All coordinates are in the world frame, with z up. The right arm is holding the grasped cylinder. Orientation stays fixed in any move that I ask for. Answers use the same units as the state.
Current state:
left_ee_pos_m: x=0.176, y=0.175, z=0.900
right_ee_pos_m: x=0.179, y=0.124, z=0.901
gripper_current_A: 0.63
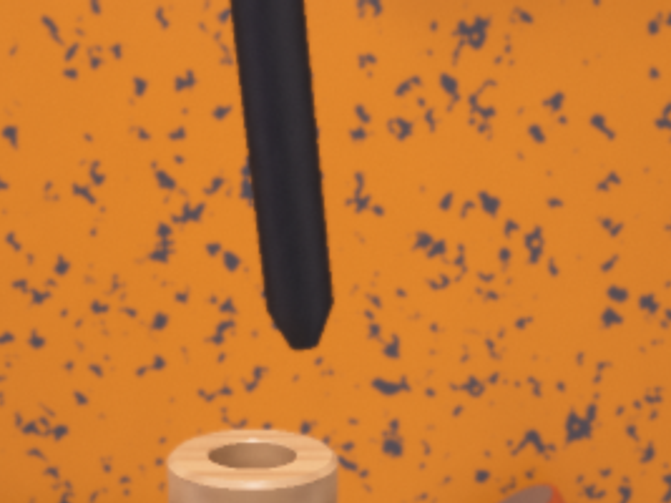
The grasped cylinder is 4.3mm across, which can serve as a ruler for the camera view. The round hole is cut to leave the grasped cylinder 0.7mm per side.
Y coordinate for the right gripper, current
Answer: 0.124
